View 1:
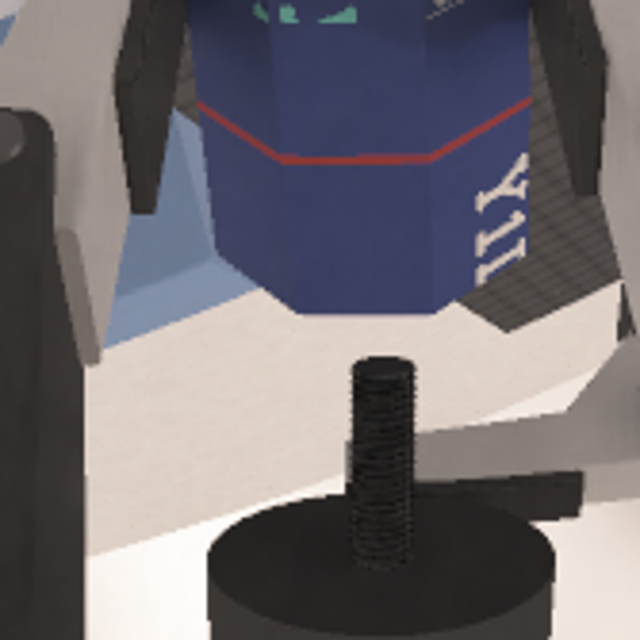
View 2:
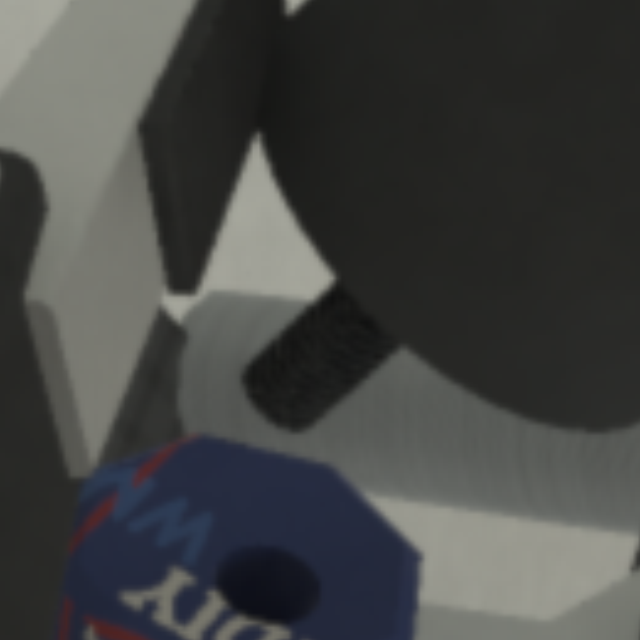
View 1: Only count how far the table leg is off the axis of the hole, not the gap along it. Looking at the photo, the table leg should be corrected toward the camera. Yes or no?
Yes
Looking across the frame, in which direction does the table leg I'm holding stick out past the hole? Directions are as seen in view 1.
To the left.
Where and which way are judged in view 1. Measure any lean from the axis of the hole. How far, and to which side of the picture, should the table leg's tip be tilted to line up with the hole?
3° to the left
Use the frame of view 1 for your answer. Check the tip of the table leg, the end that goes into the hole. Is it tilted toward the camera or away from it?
Away from it
